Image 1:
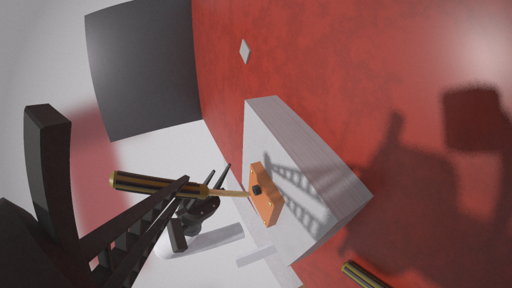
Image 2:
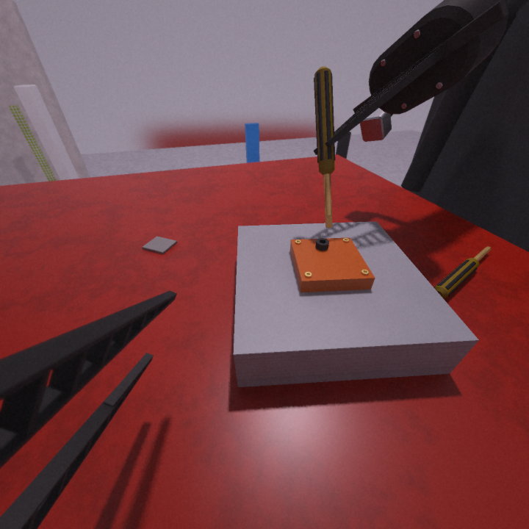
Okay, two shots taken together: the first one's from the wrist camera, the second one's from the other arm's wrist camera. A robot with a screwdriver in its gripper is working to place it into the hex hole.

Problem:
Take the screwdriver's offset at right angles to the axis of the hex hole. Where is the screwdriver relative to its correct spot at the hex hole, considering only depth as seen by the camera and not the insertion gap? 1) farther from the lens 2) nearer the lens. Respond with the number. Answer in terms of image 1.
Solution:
2
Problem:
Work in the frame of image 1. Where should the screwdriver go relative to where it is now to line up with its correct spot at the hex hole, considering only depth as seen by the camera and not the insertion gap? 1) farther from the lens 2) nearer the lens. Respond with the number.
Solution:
1
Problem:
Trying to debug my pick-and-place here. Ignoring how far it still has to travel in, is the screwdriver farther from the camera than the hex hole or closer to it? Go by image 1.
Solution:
Closer
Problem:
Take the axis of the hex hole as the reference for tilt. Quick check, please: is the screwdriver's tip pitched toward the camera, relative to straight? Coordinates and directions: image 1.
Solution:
No
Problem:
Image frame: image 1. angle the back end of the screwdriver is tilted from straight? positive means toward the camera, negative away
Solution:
+26°
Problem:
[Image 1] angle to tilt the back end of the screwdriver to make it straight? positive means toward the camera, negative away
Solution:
-26°
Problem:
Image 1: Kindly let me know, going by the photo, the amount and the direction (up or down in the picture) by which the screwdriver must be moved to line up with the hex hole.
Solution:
Up, 2 mm
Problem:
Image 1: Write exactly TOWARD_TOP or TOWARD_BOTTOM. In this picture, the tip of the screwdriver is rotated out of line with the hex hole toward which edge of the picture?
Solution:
TOWARD_BOTTOM
